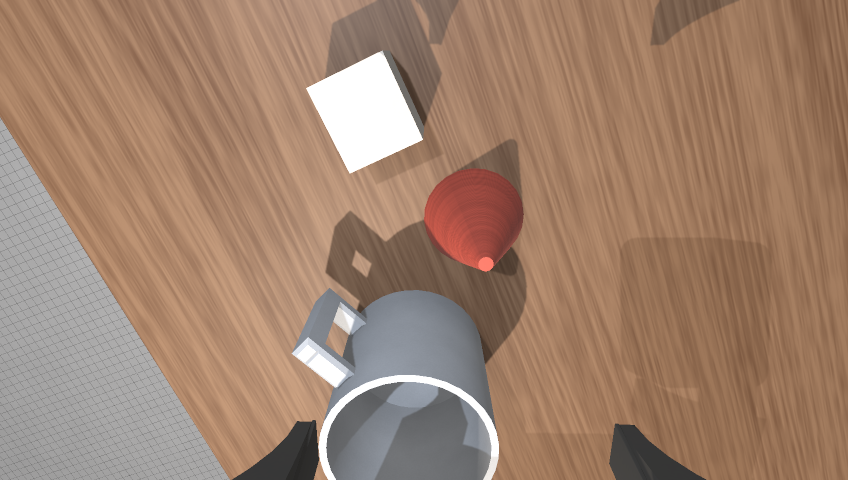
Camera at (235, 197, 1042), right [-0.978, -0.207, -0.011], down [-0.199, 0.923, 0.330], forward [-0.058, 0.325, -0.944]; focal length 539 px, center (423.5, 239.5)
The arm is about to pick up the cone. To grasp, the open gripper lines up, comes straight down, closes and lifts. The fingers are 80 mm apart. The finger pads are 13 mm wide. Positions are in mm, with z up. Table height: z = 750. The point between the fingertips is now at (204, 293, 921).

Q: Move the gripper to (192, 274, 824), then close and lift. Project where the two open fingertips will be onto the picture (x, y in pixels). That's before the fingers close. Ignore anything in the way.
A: (397, 257) and (582, 258)

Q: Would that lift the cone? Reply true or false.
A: false

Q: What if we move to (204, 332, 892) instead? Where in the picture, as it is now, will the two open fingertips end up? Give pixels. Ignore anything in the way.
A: (318, 472) and (549, 475)

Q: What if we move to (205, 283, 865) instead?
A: (351, 311) and (570, 313)
